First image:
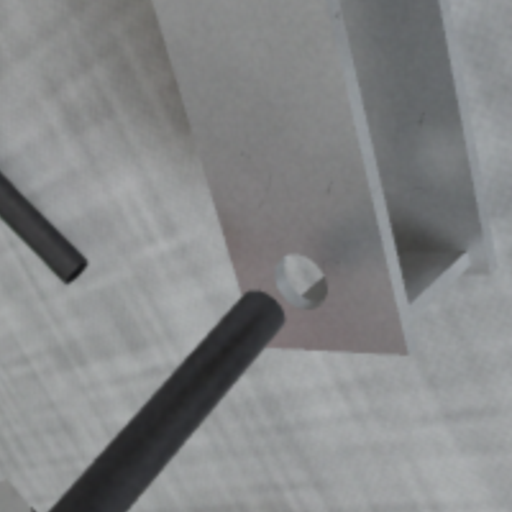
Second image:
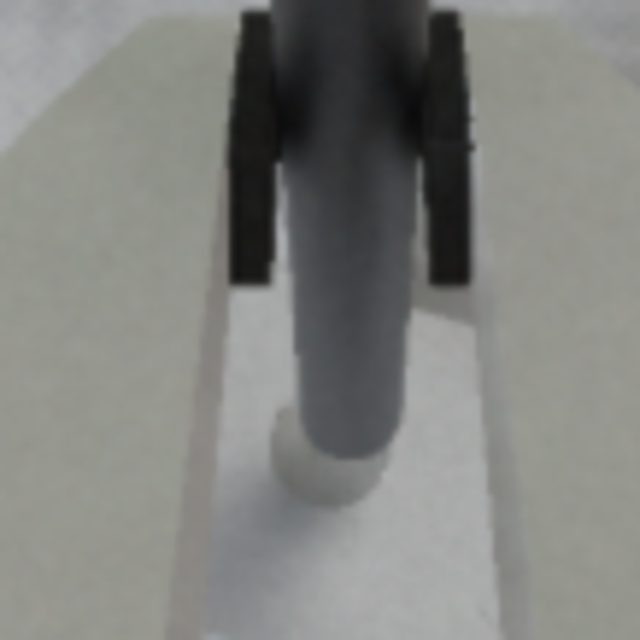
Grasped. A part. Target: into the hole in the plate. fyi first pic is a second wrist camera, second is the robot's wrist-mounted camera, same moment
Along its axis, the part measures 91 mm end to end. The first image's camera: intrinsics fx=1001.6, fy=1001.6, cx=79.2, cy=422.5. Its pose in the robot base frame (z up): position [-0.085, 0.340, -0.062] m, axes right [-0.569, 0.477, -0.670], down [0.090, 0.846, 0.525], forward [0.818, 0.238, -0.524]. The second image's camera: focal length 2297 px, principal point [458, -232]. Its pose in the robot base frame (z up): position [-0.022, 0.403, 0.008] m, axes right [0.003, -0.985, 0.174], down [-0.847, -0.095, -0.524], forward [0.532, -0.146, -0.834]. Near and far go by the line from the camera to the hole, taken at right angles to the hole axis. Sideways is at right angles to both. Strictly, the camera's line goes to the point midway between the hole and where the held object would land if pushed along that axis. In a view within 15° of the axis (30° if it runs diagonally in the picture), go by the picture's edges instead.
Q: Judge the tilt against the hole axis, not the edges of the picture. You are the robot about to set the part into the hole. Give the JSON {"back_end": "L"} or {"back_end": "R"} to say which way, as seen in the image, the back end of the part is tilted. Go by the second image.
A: {"back_end": "L"}
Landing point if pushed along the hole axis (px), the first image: [299, 281]
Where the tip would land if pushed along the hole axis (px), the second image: [333, 446]
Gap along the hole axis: 11.4 mm
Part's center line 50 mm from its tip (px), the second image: [351, 192]
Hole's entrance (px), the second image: [330, 446]
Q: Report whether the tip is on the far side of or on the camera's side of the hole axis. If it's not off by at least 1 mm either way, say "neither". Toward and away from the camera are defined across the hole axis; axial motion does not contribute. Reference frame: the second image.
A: neither
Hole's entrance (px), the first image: [300, 282]
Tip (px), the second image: [351, 408]
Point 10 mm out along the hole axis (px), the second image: [345, 414]
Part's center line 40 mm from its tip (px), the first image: [127, 467]
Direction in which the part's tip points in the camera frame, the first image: [0.59, -0.63, 0.50]
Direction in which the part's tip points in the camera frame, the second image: [-0.04, 0.52, 0.85]
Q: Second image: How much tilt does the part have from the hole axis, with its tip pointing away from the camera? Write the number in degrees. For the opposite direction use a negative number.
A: +4
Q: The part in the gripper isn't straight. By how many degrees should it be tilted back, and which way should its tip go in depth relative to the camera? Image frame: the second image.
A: 4°, tip toward the camera
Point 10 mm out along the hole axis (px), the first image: [267, 309]
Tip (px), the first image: [262, 311]
